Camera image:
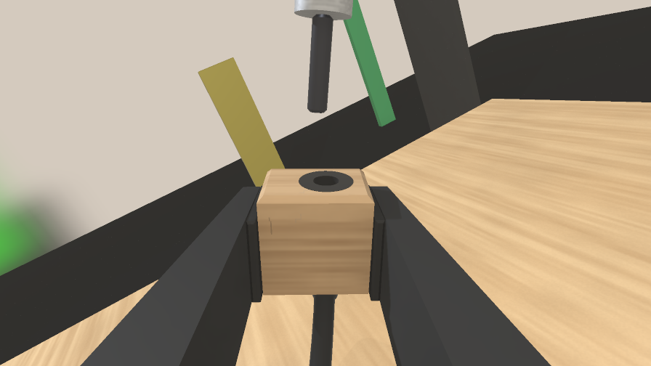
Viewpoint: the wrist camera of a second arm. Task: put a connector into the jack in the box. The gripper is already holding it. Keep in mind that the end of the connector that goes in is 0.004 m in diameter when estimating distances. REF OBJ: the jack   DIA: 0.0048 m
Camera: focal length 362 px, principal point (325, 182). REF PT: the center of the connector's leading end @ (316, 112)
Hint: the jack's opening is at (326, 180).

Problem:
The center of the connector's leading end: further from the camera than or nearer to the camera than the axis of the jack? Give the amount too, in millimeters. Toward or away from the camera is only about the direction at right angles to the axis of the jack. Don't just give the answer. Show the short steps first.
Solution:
Tip at (316, 112), jack at (326, 180)
Gap along the axis ≈ 9.9 mm
Pushed straight in, it lands at (316, 158)
Its miss has a component of 21.7 px further from the camera
Scale that way ≈ 1.78 px/mm
Offset = 21.7 / 1.78 = 12.2 mm
=> further, 12.2 mm

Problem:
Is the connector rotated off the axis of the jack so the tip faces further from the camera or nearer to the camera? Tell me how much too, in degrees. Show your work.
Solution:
If it were straight, the connector would be seen about 78° from end-on
It's seen about 85° from end-on
Its tail end leans 85 - 78 = 7° further from the camera, so its tip points nearer to the camera
=> nearer, 7°

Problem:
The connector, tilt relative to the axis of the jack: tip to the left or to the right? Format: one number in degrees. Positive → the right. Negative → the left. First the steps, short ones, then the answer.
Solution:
Tip at (316, 112)
10 mm back along its center line: (320, 60)
If it were straight, that would be at (316, 60)
The difference has a component of 3.3 px to the right
At about 5.19 px/mm, that's 3.3 / 5.19 = 0.6 mm
Its tail end leans asin(0.6 / 10) = 3° that way, so its tip points to the left
=> -3

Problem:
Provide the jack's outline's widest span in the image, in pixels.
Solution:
26 px

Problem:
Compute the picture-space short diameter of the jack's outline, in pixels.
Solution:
10 px

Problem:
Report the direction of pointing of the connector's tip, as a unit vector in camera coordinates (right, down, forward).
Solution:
[-0.07, 0.96, 0.28]

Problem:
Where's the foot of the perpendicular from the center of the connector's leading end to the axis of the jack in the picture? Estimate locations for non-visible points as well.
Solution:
(326, 127)
